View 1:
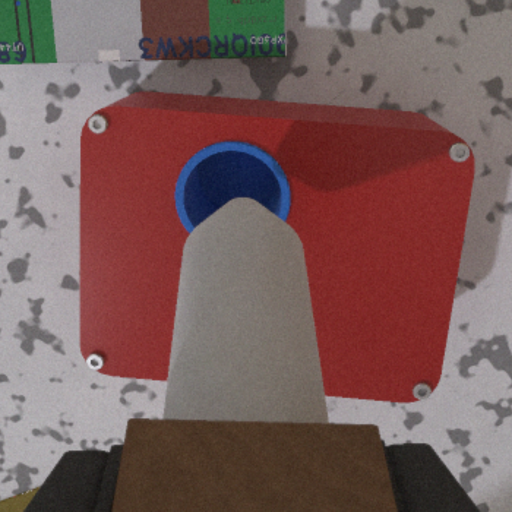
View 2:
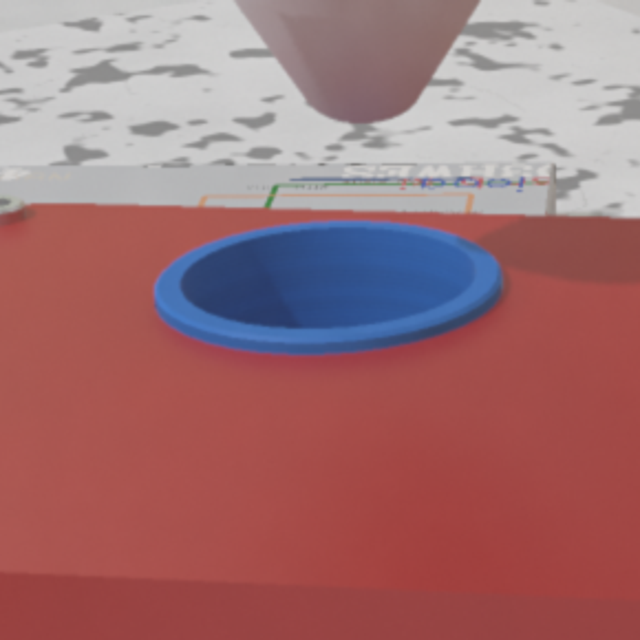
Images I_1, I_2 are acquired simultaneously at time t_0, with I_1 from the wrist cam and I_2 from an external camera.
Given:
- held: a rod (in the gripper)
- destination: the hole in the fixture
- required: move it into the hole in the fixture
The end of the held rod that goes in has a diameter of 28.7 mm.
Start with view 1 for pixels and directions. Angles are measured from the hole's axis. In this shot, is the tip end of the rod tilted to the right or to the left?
It's tilted to the left.
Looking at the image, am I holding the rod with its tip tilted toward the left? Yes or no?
Yes
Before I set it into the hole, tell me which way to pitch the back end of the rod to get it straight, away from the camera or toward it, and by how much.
Toward the camera by 17°
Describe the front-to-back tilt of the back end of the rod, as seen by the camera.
Leaning away from the camera
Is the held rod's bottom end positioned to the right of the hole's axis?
yes
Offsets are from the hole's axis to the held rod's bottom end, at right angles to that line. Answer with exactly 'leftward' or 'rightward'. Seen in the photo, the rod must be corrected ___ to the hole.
leftward
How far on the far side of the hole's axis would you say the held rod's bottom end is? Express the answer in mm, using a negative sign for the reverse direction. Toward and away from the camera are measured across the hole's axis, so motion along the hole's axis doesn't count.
-2
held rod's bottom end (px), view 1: [242, 214]
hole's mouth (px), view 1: [232, 199]
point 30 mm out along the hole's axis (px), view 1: [223, 235]
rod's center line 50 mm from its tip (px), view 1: [244, 374]
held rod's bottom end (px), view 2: [362, 89]
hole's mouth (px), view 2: [328, 275]
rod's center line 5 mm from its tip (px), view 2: [360, 45]
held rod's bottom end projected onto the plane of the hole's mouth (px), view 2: [372, 270]
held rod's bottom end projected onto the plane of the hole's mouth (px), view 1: [246, 194]
